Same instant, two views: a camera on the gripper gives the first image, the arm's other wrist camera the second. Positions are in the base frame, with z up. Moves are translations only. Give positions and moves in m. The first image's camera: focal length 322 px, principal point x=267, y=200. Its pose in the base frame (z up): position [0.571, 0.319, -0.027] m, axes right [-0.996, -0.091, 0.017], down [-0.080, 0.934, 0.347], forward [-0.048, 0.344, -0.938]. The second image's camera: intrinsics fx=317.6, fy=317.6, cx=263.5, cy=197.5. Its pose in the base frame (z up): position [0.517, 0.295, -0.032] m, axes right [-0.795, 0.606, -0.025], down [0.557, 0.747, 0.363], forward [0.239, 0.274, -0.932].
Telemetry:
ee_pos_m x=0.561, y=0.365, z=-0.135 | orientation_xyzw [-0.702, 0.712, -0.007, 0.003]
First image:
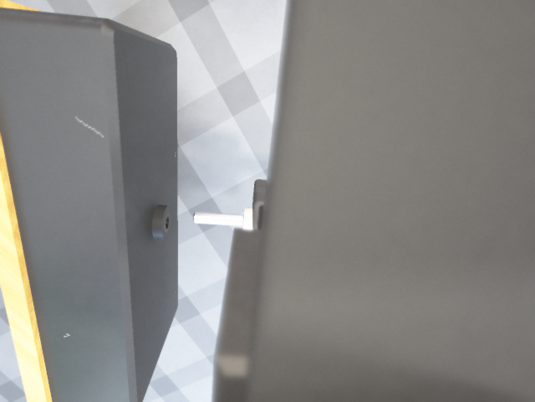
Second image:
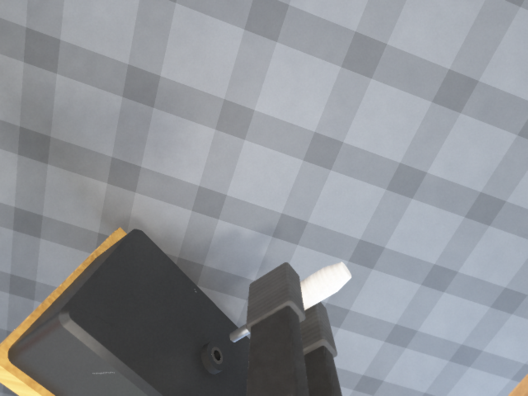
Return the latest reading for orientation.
[-0.702, 0.712, -0.007, 0.003]
